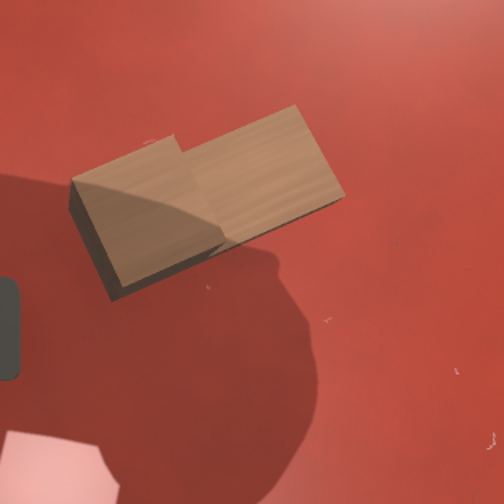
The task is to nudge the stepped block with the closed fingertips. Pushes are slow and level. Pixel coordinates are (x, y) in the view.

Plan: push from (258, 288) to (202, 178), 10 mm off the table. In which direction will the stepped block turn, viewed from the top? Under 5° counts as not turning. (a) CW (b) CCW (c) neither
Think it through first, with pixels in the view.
In the view, it goes mostly up.
The center of mass is at (175, 210). Projected to the push's height, it's at (171, 215).
The push's line passes right of the center of mass.
Pushing up, right of the center of mass, turns it counterclockwise.
Answer: b
